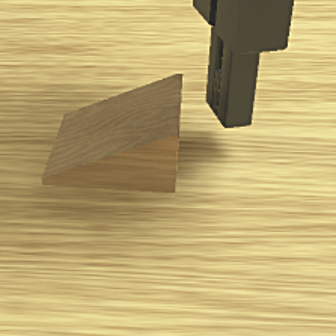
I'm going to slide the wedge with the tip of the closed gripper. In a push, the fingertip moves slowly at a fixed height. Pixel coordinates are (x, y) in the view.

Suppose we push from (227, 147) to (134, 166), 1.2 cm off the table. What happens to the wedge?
It slides, and turns clockwise by about 35° (seen from above).
